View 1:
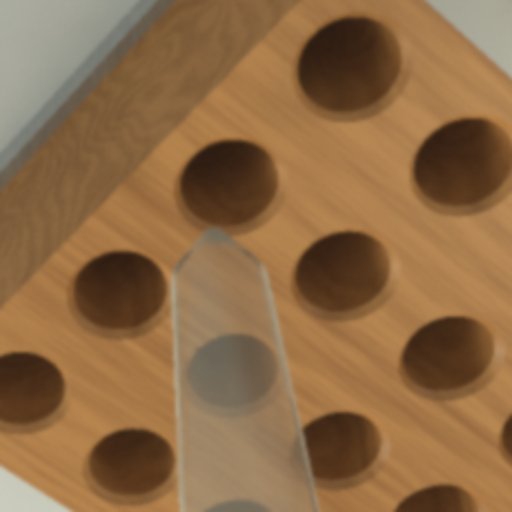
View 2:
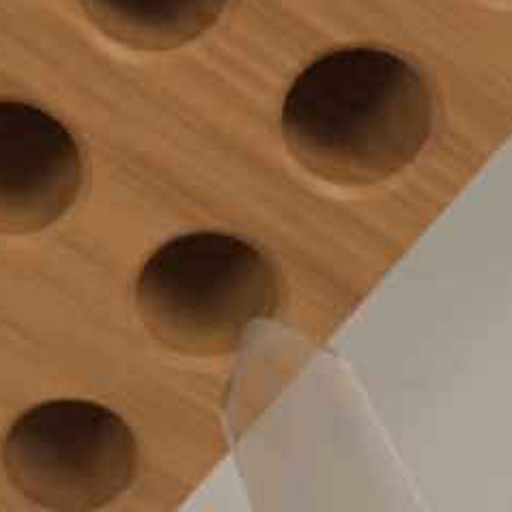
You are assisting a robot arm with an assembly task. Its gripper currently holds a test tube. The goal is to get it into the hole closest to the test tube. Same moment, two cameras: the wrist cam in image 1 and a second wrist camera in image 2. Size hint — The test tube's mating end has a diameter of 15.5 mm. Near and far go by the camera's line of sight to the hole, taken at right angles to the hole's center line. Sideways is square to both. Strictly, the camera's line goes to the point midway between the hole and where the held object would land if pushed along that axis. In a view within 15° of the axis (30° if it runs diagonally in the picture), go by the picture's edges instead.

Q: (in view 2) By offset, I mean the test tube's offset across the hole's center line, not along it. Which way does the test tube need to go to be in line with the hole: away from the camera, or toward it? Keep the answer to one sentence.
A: It needs to go away from the camera.
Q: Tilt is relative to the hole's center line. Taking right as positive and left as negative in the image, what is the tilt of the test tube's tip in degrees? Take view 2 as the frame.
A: -9.0°
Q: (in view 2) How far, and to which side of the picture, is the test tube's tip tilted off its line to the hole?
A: 9.0° to the left
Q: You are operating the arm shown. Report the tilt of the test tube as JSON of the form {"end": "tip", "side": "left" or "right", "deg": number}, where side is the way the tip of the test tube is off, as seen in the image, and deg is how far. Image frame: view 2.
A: {"end": "tip", "side": "left", "deg": 9.0}
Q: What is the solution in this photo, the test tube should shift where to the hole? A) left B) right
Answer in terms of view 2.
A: A
